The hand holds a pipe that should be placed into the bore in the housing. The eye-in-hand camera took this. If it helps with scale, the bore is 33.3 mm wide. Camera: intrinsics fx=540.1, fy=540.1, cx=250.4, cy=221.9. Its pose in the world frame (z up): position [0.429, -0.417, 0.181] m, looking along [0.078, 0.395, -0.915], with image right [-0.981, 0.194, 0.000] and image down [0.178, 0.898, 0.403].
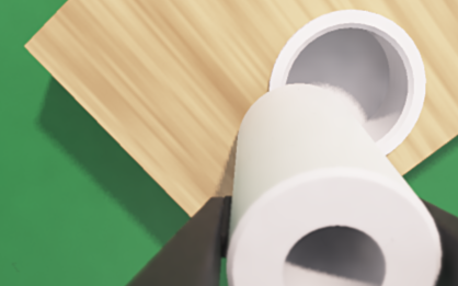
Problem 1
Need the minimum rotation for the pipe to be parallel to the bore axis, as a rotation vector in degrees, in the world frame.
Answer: [0, 0, 0]
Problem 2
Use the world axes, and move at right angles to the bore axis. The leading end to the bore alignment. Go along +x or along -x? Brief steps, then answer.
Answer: Move right ≈ 13.3 mm, along [-0.98, 0.19, 0.00]
Move toward the bottom of the picture ≈ -12.6 mm, along [0.19, 0.98, 0.00]
x: 13.3 × -0.98 + -12.6 × 0.19 = -15.4 mm
So: -x
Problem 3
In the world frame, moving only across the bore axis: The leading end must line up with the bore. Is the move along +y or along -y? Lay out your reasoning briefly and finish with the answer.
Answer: Move right ≈ 13.3 mm, along [-0.98, 0.19, 0.00]
Move toward the bottom of the picture ≈ -12.6 mm, along [0.19, 0.98, 0.00]
y: 13.3 × 0.19 + -12.6 × 0.98 = -9.8 mm
So: -y
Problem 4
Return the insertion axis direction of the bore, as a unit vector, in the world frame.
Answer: [0.00, 0.00, -1.00]
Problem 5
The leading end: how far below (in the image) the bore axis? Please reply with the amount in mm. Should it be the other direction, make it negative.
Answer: 12.6
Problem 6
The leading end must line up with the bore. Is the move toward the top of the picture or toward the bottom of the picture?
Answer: up
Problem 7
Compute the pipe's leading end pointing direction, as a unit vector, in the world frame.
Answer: [0.00, 0.00, -1.00]
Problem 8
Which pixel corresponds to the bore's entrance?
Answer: (347, 93)
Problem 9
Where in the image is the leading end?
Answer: (297, 144)
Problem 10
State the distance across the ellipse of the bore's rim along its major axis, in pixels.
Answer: 129 px
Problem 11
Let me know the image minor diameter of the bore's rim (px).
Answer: 120 px
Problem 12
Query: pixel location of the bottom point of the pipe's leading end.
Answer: (295, 200)
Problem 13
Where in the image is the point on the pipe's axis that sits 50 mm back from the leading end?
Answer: (318, 218)
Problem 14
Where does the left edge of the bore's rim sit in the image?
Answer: (285, 93)
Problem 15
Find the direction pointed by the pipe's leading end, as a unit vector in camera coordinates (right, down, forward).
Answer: [0.00, -0.40, 0.92]
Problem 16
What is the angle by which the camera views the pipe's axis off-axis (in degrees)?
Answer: 16 degrees
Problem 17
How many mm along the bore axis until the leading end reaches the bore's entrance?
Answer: Can't tell exactly from nearly end-on: probably 3 to 19 mm. A side view would help.
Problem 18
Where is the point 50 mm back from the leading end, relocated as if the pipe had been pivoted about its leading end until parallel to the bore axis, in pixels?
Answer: (318, 218)
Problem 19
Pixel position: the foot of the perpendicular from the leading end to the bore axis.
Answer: (350, 97)
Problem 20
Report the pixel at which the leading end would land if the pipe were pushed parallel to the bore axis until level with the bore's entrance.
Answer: (295, 139)
